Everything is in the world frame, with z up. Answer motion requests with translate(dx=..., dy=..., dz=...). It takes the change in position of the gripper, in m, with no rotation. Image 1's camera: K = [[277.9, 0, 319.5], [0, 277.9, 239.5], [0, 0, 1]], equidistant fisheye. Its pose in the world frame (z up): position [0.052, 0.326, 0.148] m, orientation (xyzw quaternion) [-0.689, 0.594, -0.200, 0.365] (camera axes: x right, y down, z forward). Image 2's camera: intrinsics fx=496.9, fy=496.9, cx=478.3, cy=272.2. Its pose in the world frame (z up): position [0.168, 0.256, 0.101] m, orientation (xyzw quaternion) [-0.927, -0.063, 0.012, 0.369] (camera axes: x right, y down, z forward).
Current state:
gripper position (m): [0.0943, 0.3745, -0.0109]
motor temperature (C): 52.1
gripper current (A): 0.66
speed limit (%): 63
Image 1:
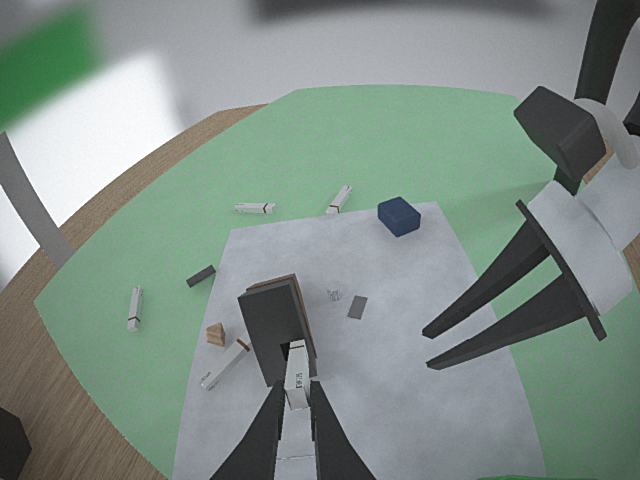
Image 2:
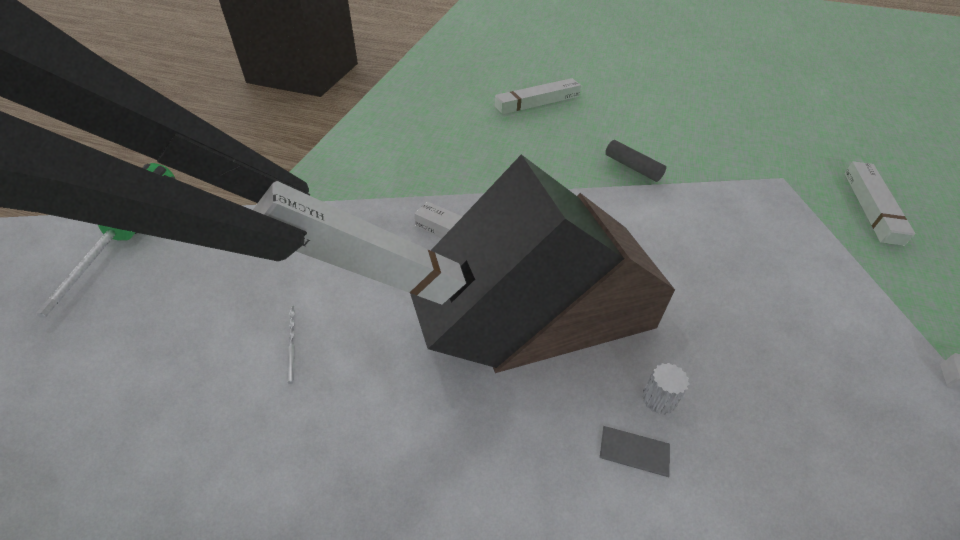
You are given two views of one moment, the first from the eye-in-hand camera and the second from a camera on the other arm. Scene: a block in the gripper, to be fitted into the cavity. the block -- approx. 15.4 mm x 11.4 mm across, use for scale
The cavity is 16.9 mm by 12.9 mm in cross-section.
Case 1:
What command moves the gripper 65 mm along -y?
translate(dx=0.0000, dy=-0.0650, dz=0.0000)

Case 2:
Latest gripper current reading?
0.66 A

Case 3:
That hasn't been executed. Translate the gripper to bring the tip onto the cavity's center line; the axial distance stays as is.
translate(dx=-0.0069, dy=0.0083, dz=-0.0028)
